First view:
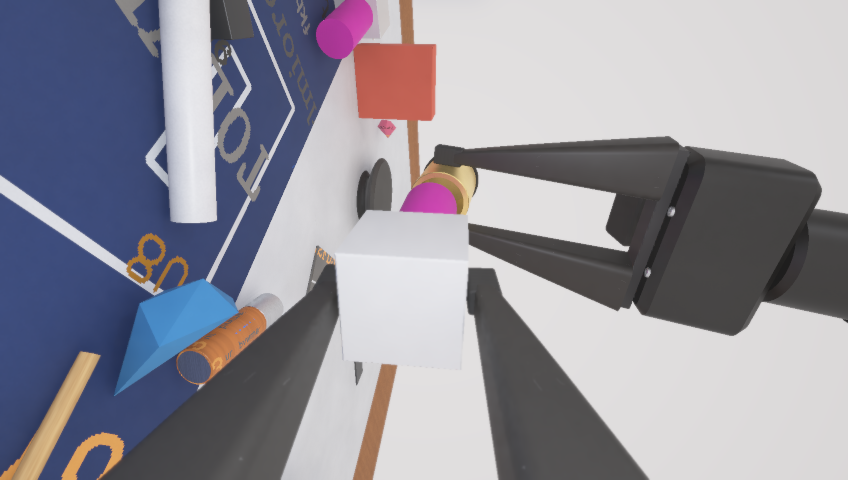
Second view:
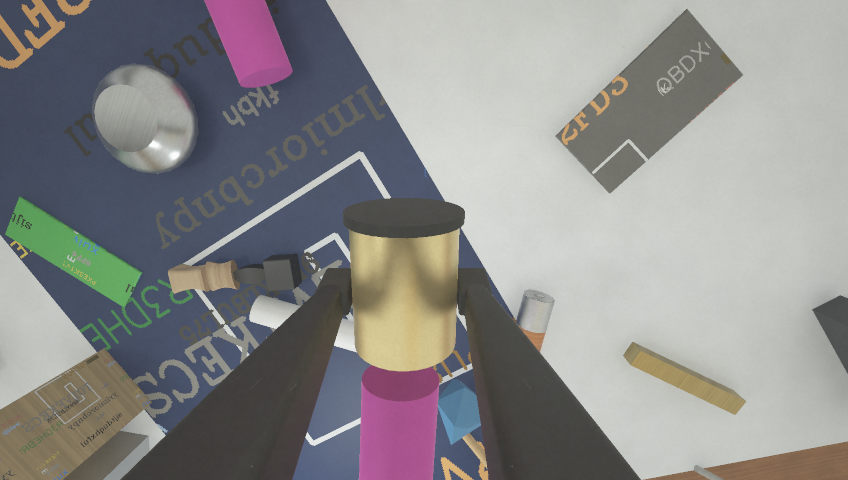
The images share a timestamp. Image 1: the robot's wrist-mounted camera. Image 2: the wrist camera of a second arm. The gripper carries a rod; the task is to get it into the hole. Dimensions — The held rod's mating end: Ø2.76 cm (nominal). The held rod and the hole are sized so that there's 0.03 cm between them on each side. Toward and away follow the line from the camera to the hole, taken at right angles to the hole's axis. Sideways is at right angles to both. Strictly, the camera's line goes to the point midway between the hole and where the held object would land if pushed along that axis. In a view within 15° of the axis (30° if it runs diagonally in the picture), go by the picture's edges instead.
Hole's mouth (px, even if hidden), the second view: (405, 340)
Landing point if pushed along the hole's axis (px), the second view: (400, 338)
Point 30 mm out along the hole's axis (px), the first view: (427, 221)
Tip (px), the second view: (400, 377)
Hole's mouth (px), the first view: (438, 201)
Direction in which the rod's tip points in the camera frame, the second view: [0.06, -0.98, -0.19]
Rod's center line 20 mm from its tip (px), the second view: (398, 427)
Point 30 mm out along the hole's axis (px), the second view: (406, 413)

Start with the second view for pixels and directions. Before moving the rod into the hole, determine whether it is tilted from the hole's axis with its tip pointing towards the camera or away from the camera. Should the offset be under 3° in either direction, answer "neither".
Away

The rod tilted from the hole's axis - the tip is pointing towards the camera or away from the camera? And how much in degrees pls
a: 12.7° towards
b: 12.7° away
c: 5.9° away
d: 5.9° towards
c

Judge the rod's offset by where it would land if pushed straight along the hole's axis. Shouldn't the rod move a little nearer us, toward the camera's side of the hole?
Yes

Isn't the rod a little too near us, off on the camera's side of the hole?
No
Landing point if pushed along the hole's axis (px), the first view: (435, 198)
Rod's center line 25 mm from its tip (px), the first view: (425, 225)
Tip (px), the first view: (430, 208)

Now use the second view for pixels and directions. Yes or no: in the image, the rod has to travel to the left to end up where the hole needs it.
No

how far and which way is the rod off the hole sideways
1.7 mm left

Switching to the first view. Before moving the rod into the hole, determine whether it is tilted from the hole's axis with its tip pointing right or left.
Left

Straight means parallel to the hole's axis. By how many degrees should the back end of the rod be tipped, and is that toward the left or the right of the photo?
4.7°, toward the left.
